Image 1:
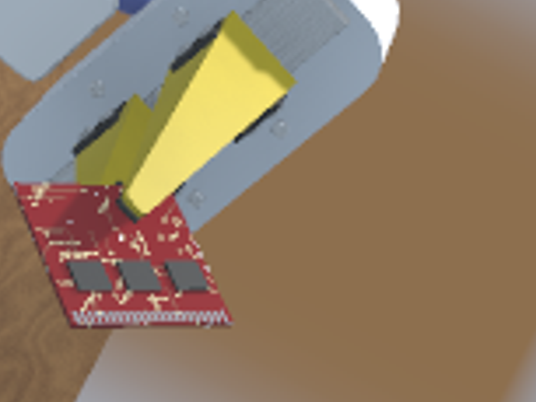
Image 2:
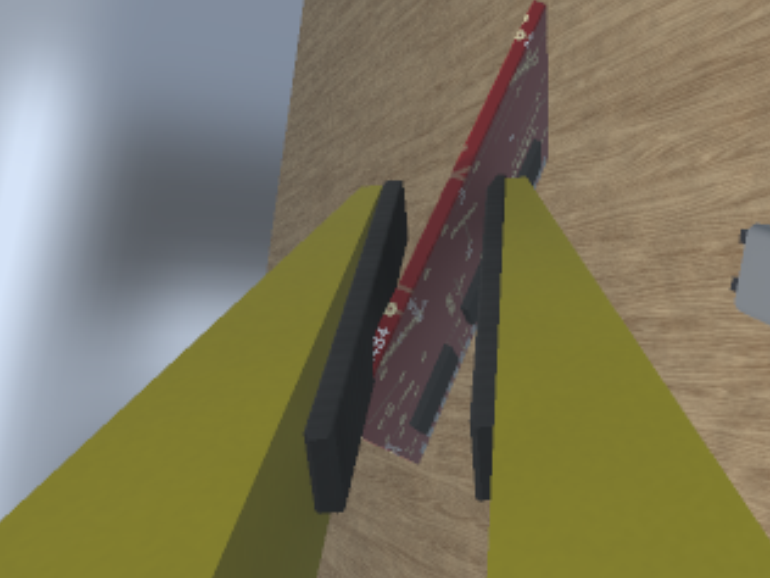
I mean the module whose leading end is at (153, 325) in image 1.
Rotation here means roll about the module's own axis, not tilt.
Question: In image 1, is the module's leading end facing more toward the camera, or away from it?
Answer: Toward

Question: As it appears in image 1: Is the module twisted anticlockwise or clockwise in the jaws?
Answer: Anticlockwise

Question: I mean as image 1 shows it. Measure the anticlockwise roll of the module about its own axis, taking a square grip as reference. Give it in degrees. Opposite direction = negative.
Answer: +25

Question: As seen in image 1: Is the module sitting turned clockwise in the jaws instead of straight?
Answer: No

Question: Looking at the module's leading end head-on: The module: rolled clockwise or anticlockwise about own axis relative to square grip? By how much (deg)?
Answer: Anticlockwise, 25°
